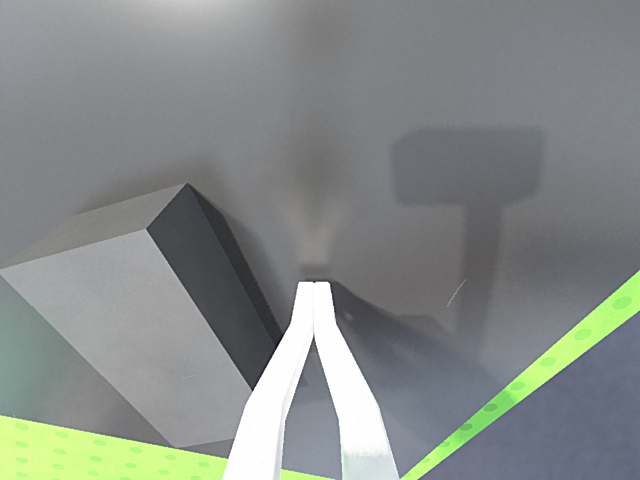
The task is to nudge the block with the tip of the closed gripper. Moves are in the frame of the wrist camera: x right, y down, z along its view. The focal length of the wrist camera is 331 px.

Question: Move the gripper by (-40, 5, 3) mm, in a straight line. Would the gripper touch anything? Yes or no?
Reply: Yes

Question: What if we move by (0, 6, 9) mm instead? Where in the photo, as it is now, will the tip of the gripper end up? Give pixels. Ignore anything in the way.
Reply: (314, 298)
